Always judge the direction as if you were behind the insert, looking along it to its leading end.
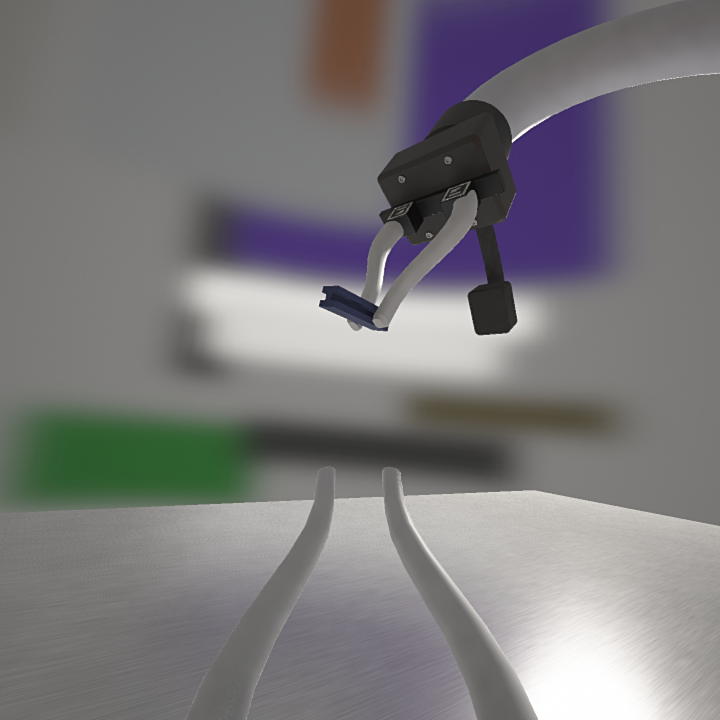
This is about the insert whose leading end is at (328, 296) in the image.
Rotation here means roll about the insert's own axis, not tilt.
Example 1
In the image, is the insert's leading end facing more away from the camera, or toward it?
toward
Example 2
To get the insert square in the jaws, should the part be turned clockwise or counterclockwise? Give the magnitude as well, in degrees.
9° clockwise
